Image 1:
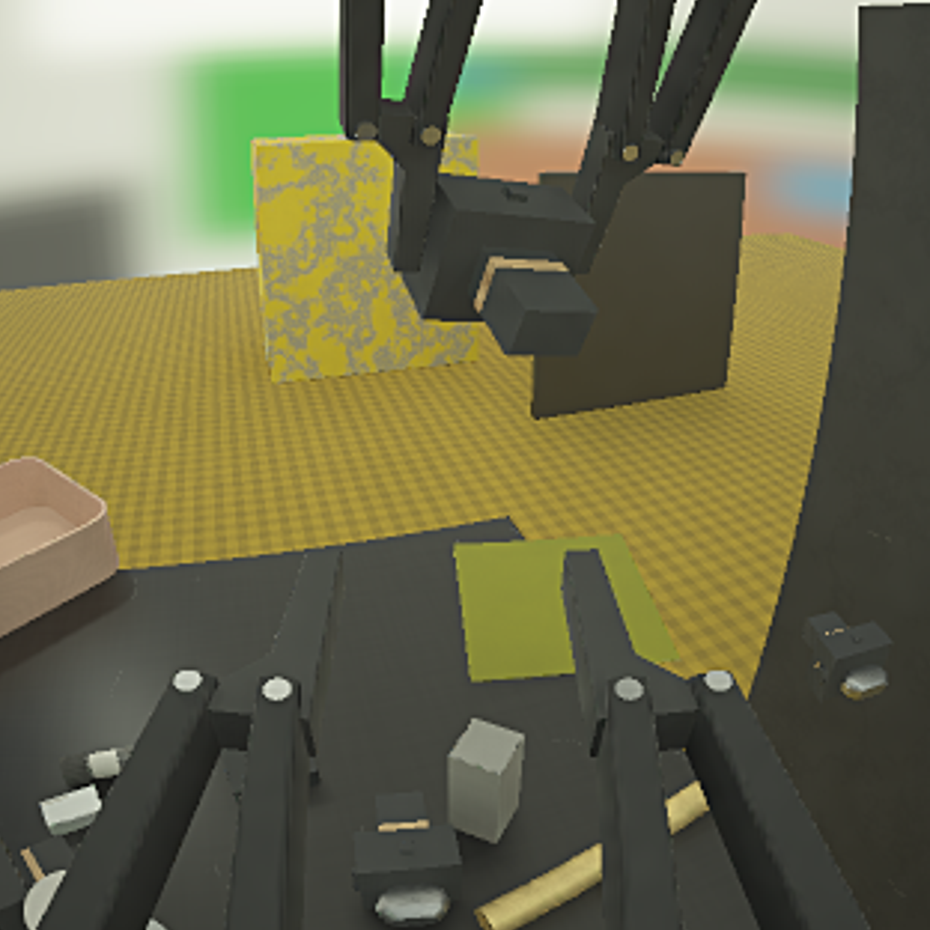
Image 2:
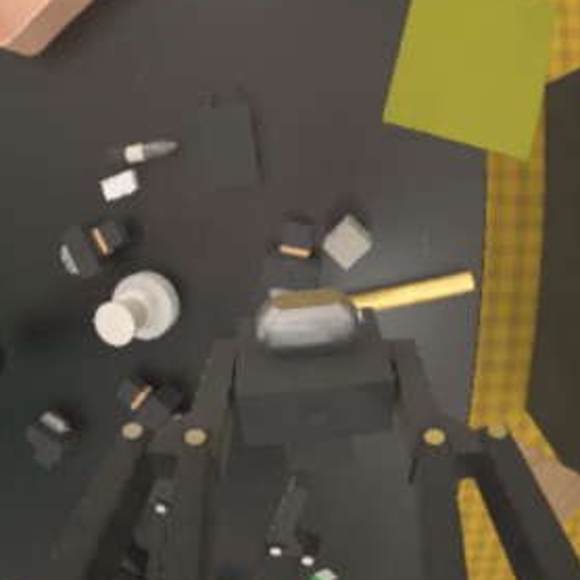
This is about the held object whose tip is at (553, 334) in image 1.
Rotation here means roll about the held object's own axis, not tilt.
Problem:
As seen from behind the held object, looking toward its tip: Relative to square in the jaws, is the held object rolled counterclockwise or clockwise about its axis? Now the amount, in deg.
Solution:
counterclockwise, 5 degrees

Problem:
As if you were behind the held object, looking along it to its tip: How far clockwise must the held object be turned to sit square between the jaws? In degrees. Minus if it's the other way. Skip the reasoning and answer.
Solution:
+5

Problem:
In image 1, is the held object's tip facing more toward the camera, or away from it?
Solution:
toward
